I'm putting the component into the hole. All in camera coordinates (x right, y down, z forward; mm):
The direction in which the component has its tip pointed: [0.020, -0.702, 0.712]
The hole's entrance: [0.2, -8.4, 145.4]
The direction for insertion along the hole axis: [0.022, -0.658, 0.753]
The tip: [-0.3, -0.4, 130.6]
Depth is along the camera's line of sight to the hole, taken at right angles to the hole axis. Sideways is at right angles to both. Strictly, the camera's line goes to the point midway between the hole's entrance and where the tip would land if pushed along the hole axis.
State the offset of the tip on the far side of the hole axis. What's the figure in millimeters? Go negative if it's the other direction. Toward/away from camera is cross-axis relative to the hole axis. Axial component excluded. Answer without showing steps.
-3.7

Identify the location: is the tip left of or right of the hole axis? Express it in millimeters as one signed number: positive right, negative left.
-0.2

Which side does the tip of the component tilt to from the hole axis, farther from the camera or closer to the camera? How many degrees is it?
closer, 3°
